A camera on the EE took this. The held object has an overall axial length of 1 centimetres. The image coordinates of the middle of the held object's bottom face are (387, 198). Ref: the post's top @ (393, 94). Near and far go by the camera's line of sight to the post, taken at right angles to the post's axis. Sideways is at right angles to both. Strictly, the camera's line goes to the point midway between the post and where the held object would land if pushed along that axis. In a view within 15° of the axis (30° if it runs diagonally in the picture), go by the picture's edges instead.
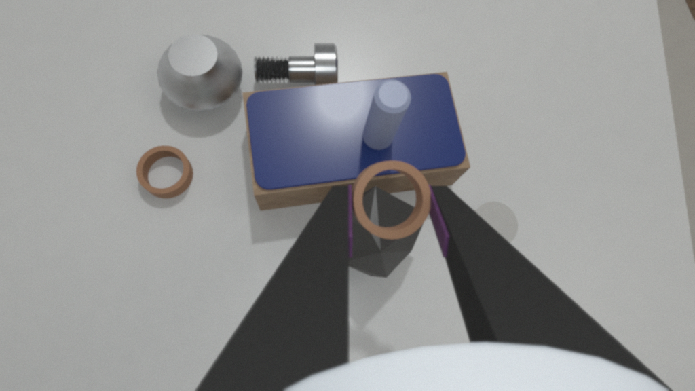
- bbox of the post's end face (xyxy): [378, 81, 407, 107]
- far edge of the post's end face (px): (398, 82)
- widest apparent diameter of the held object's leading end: 74 px
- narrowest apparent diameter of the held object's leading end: 72 px
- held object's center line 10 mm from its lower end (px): (392, 199)
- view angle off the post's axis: 30°
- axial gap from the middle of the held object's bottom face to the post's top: 10.5 mm
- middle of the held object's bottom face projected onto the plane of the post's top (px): (383, 205)
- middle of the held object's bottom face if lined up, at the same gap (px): (397, 82)
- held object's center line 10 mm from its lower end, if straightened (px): (392, 191)
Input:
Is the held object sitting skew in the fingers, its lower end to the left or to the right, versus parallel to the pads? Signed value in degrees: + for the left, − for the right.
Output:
6
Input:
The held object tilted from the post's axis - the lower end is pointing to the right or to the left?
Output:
left
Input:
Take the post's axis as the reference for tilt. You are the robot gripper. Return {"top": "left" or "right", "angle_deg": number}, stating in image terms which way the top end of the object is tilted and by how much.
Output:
{"top": "right", "angle_deg": 9}
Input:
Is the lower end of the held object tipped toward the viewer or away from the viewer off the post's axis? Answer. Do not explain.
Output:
away
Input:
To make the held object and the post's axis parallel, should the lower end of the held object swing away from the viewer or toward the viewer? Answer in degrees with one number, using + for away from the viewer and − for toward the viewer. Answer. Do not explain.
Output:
-16
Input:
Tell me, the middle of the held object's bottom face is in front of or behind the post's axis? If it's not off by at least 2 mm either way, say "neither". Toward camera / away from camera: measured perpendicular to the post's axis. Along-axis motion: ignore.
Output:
in front
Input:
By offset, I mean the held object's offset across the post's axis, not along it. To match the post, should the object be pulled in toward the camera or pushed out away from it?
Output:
Pushed out
